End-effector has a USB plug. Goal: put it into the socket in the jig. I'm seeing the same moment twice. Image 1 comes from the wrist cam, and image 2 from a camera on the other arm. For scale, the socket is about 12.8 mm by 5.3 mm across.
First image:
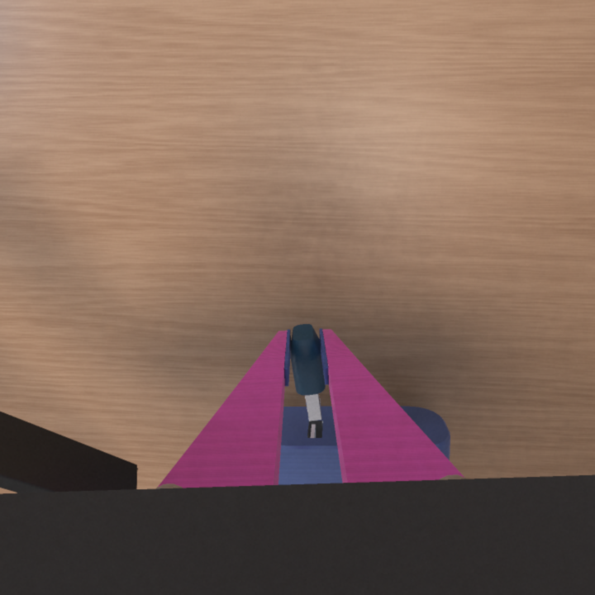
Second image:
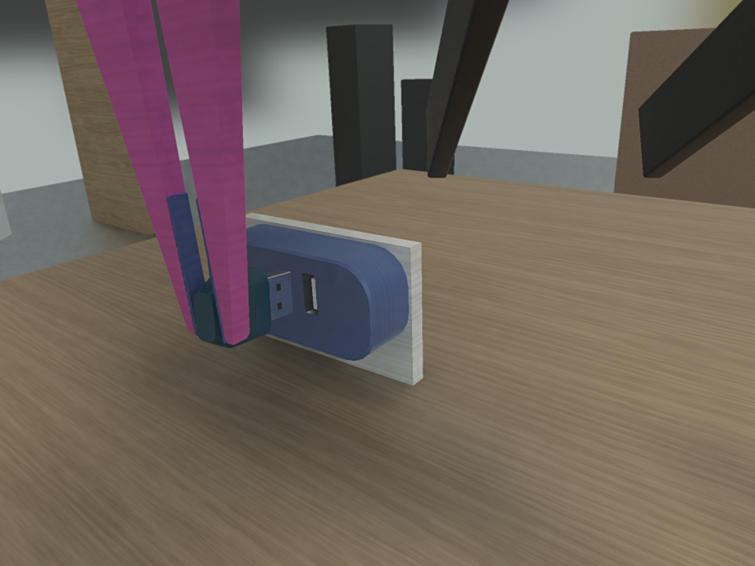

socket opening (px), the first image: (315, 428)
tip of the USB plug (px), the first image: (314, 410)
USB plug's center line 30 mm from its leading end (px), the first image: (303, 333)
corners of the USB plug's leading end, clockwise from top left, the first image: (307, 401), (320, 400), (322, 420), (308, 421)
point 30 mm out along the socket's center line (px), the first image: (312, 350)
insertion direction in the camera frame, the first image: [0.04, 0.97, 0.23]
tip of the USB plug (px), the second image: (286, 291)
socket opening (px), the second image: (310, 294)
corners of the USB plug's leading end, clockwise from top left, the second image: (278, 270), (291, 271), (293, 313), (281, 311)
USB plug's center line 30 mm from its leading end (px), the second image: (206, 316)
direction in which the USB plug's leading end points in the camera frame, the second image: [0.53, -0.20, 0.83]
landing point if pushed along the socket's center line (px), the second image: (308, 281)
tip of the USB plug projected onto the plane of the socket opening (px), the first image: (315, 434)
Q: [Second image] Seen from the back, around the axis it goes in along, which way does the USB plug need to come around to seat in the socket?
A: Clockwise
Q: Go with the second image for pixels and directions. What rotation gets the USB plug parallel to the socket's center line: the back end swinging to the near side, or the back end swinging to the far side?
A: far side
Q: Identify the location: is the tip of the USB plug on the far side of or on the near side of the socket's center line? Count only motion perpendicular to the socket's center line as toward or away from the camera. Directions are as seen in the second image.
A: near side
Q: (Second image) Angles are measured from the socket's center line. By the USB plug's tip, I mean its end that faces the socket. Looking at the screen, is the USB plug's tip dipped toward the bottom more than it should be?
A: Yes
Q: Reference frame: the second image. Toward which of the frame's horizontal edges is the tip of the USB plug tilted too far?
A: Toward the bottom edge
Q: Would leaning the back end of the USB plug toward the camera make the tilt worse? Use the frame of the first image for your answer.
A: Yes
